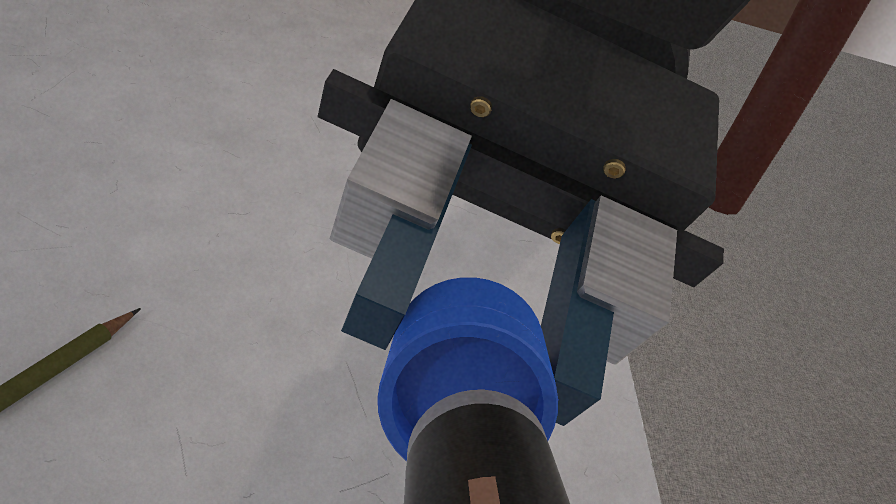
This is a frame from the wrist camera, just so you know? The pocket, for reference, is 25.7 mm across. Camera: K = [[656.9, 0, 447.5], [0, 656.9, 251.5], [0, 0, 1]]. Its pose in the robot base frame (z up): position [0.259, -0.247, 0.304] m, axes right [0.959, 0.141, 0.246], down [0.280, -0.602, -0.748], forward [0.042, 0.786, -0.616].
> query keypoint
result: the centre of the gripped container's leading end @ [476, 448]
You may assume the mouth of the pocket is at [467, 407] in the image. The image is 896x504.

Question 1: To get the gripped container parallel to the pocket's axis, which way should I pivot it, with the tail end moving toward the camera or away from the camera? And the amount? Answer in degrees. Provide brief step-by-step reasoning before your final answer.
Leading end at [476, 448]
10 mm back along its center line: [482, 486]
If it were straight, that would be at [477, 490]
The difference has a component of 3.8 px toward the camera
At about 6.45 px/mm, that's 3.8 / 6.45 = 0.6 mm
Its tail end leans asin(0.6 / 10) = 3° that way, so its leading end points away from the camera
Answer: 3° away
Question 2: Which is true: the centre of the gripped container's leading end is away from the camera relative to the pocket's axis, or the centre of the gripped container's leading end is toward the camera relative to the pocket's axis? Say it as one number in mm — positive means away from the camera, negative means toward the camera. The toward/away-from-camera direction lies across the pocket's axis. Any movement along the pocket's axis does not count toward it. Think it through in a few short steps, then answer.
Leading end at [476, 448], pocket at [467, 407]
Gap along the axis ≈ 14.0 mm
Pushed straight in, it lands at [476, 401]
Its miss has a component of 6.0 px toward the camera
Scale that way ≈ 5.3 px/mm
Offset = 6.0 / 5.3 = 1.1 mm
Answer: -1.1
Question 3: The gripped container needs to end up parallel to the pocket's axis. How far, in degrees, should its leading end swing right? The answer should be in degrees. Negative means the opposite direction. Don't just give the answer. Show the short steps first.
Leading end at [476, 448]
10 mm back along its center line: [482, 486]
If it were straight, that would be at [477, 490]
The difference has a component of 5.1 px right
At about 7.5 px/mm, that's 5.1 / 7.5 = 0.7 mm
Its tail end leans asin(0.7 / 10) = 4° that way, so its leading end points left
Answer: 4
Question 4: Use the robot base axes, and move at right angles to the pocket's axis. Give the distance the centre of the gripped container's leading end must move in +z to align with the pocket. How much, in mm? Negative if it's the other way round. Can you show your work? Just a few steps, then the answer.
Move right ≈ -1.6 mm, along [0.96, 0.11, 0.26]
Move away from the camera ≈ 1.1 mm, along [0.28, -0.36, -0.89]
z: -1.6 × 0.26 + 1.1 × -0.89 = -1.4 mm
Answer: -1.4
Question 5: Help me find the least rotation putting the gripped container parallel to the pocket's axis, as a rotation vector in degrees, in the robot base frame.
[4, -1, -3]
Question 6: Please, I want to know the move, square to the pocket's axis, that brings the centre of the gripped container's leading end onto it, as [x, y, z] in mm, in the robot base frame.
[-1.2, -0.6, -1.4]
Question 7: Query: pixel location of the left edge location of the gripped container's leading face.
[421, 448]
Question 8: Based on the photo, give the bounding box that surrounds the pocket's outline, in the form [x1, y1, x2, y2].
[391, 337, 543, 472]
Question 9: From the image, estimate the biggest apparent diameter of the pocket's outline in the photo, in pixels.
151
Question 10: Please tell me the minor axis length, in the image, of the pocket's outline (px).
135
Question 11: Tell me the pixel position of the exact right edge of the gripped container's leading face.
[532, 447]
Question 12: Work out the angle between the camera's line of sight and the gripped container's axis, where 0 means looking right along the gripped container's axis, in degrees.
30
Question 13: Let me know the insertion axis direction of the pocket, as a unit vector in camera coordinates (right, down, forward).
[0.04, -0.28, 0.96]
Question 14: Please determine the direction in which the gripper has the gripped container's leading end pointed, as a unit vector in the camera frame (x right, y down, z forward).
[-0.03, -0.22, 0.97]
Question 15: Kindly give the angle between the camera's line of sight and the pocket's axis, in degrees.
29
